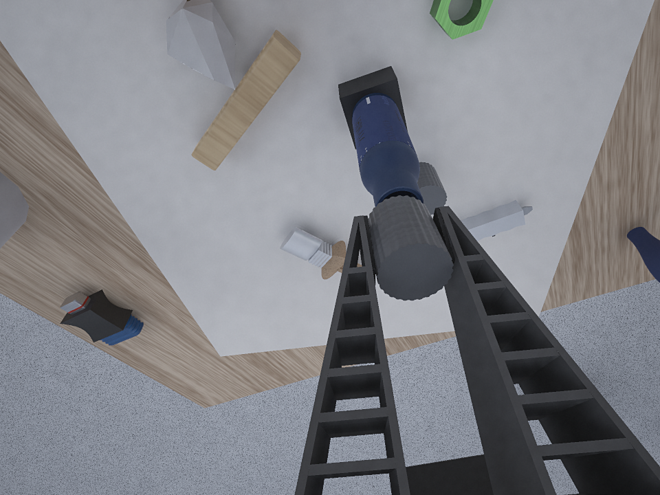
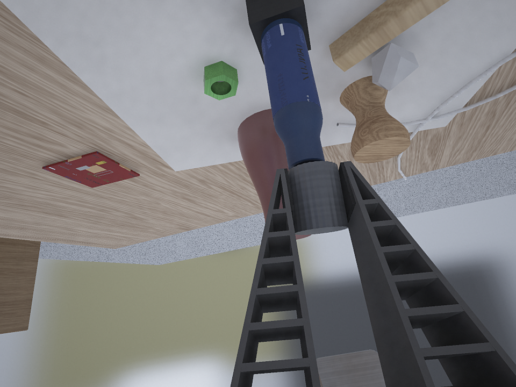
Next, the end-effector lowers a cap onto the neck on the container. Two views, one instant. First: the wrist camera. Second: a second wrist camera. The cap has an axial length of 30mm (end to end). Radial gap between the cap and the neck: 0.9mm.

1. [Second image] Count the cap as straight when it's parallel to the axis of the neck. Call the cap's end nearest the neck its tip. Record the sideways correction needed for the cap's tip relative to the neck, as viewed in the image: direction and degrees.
Left, 2°
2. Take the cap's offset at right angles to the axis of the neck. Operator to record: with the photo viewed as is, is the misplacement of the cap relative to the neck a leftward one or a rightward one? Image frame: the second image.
Rightward
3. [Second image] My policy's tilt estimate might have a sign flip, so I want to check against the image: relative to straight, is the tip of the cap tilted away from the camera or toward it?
The tip is tilted toward the camera.
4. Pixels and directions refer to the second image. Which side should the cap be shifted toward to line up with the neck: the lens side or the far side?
the far side
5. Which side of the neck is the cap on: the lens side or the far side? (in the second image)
the lens side
